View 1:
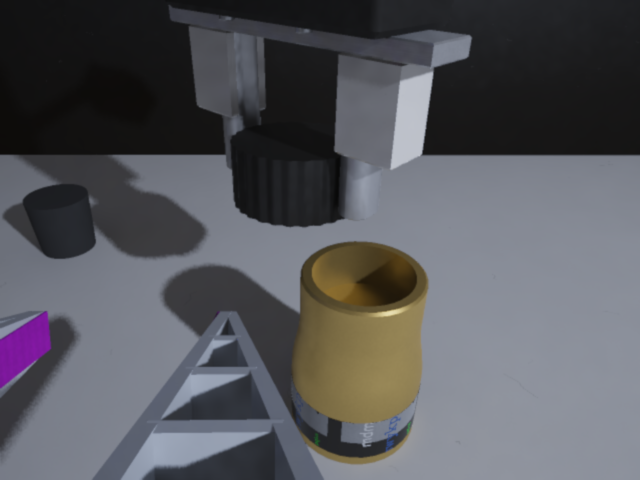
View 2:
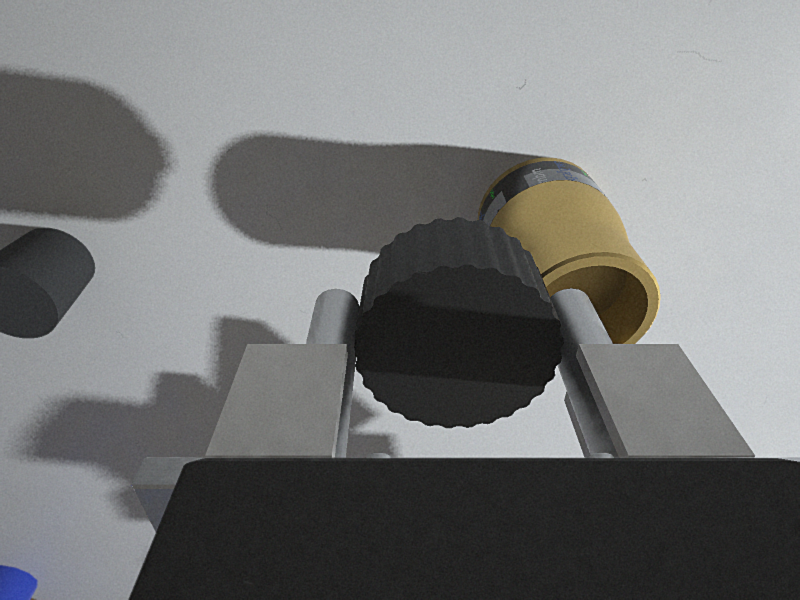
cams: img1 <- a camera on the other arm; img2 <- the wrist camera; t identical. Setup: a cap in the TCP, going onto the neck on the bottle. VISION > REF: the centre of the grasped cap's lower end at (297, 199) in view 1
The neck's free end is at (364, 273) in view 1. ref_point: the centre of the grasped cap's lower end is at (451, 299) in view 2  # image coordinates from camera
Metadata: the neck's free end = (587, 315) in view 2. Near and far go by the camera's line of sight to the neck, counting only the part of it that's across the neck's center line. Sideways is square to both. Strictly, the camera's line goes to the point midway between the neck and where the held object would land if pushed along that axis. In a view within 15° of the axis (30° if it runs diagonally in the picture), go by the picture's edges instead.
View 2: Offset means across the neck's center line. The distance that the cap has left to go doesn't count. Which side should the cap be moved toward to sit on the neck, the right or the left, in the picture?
right
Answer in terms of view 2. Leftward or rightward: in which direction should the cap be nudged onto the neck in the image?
Rightward
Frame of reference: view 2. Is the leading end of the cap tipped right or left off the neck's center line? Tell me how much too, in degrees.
1° right
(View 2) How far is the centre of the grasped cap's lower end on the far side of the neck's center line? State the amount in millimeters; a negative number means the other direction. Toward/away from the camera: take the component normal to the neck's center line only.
-27.2
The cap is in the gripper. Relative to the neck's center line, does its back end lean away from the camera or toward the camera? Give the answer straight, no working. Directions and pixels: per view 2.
toward
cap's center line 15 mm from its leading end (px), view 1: (297, 162)
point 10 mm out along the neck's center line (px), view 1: (366, 247)
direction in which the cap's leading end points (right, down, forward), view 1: [-0.03, 0.88, 0.48]
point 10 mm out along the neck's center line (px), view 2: (598, 336)
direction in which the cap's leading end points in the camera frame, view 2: [0.03, -0.55, 0.84]
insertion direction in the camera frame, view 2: [0.00, -0.58, 0.82]
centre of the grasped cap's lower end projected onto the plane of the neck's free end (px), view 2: (448, 282)
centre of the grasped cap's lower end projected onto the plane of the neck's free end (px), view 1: (297, 218)
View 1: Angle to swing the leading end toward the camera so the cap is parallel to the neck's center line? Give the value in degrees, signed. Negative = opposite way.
-3
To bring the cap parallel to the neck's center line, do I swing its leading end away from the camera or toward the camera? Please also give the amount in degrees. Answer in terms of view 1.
3° away
